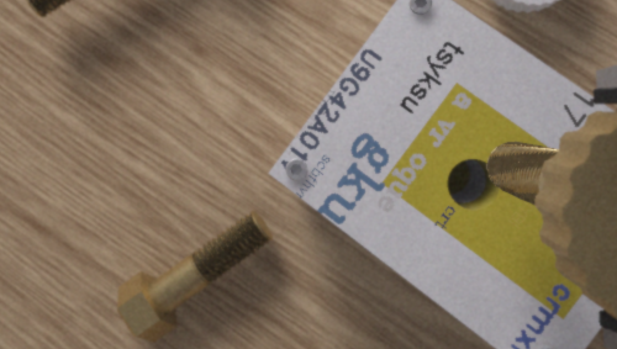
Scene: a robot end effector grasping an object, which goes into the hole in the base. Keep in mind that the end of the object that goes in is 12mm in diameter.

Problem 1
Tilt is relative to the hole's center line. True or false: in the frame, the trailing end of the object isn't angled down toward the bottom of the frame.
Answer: False

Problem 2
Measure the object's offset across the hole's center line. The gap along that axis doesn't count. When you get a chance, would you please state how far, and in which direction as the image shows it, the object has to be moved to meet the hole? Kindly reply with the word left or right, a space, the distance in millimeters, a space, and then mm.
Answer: left 5.8 mm

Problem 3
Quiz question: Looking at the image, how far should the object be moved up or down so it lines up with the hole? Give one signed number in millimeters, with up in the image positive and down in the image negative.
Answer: -5.4 mm

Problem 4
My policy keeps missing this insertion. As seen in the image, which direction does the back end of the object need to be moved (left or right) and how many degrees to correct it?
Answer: Left, 3 degrees

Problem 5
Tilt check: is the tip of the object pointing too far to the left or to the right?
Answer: left

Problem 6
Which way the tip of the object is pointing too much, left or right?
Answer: It points too much to the left.
